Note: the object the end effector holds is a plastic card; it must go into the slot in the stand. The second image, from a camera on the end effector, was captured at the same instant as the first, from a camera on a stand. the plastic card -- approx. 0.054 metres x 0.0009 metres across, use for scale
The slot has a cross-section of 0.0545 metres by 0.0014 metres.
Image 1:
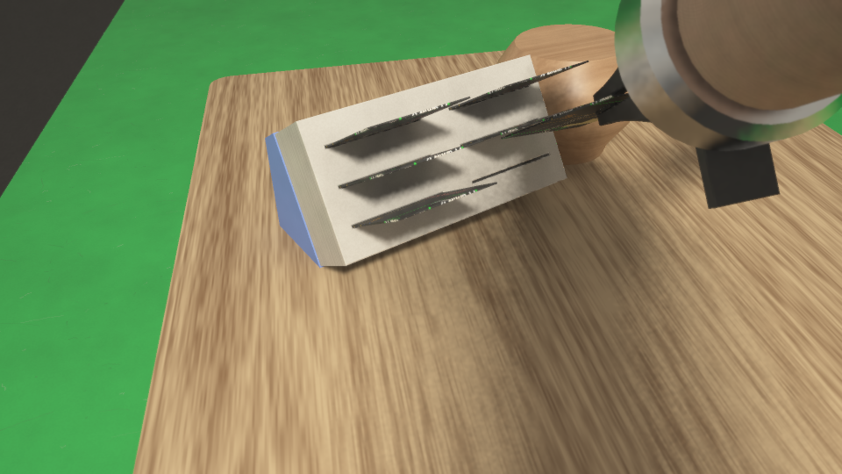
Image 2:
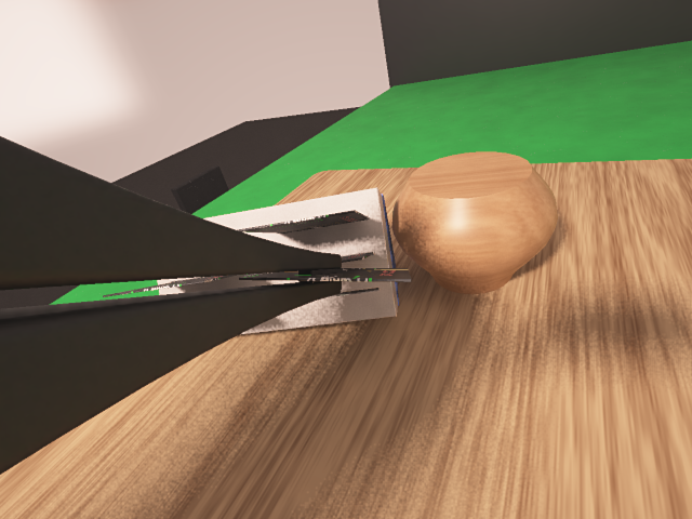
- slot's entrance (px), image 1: (512, 167)
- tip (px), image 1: (540, 132)
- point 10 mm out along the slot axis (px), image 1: (522, 165)
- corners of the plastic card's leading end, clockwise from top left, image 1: (502, 137), (576, 126), (576, 127), (503, 139)
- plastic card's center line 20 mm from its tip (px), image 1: (563, 124)
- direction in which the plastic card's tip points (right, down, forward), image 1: [-0.45, 0.09, 0.89]
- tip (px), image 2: (357, 268)
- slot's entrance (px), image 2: (332, 294)
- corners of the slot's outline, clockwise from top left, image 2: (289, 299), (377, 287), (377, 290), (289, 301)
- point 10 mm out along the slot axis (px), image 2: (328, 297)
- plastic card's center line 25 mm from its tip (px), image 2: (350, 270)
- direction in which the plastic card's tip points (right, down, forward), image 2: [0.15, 0.00, 0.99]
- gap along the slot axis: 10.0 mm
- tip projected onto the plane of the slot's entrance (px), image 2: (359, 267)
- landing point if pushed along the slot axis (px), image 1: (530, 135)

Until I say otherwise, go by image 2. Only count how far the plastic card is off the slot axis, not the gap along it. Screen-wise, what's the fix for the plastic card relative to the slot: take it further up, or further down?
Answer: Take it further down on the screen.

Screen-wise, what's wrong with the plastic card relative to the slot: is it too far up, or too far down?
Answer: It's too far up on the screen.

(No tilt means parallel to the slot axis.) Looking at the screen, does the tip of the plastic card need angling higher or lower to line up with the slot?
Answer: Higher

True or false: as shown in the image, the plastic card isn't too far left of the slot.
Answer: True

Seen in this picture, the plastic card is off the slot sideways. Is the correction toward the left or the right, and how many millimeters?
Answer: Toward the left, 15.8 mm

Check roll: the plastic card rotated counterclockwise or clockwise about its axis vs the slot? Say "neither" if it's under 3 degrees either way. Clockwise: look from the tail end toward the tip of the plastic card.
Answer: clockwise

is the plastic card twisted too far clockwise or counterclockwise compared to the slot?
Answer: clockwise

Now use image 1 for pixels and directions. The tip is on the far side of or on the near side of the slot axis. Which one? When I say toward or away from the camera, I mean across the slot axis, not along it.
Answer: far side
